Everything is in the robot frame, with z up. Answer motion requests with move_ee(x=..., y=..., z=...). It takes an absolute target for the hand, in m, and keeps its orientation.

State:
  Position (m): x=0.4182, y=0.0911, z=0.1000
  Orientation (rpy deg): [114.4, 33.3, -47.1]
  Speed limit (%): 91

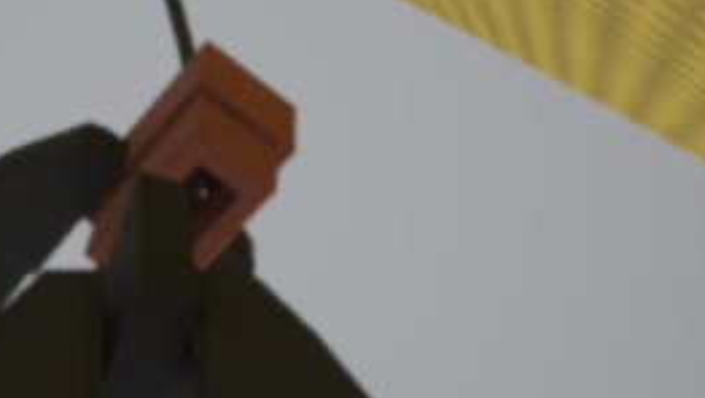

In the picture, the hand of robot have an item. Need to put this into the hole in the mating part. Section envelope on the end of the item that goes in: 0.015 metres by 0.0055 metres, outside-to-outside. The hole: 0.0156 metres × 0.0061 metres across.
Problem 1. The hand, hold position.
move_ee(x=0.4182, y=0.0911, z=0.1000)
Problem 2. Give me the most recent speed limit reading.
91%
